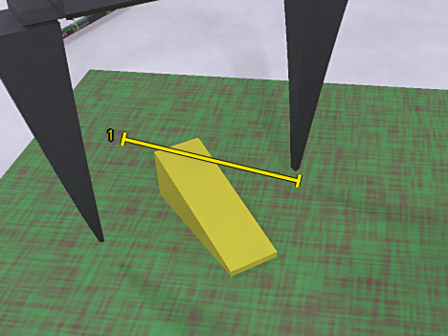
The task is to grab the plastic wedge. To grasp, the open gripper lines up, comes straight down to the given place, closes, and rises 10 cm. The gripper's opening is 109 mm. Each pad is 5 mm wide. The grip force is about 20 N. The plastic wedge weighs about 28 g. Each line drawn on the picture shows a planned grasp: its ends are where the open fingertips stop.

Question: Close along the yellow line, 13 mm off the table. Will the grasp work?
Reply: No.
